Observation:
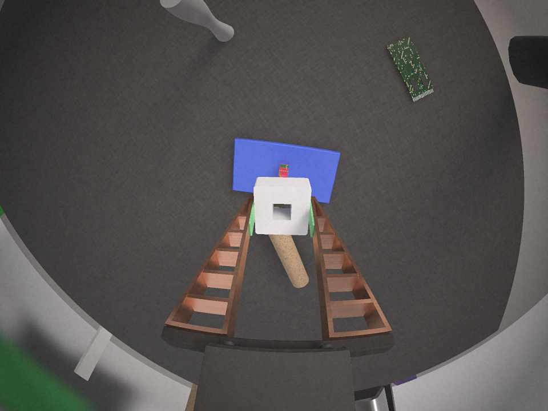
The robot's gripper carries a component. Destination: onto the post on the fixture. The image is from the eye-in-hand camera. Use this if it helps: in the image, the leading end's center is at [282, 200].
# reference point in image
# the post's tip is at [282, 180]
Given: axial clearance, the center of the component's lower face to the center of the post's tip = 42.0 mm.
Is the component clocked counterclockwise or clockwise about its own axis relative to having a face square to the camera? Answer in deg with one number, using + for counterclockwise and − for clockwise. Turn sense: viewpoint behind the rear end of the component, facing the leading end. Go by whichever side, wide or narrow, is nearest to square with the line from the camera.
0

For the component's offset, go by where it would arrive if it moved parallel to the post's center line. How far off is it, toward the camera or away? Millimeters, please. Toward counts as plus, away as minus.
+1 mm

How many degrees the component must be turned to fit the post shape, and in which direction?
6° clockwise

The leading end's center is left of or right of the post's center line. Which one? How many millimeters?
2 mm right

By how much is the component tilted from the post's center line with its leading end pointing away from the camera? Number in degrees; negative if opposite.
1

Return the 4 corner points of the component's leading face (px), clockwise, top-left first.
[256, 176], [309, 177], [305, 222], [258, 221]

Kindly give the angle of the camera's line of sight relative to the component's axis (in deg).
27

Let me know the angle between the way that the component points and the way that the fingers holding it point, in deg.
8

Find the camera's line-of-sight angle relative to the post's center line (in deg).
22

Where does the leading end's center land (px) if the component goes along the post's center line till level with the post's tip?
[284, 178]
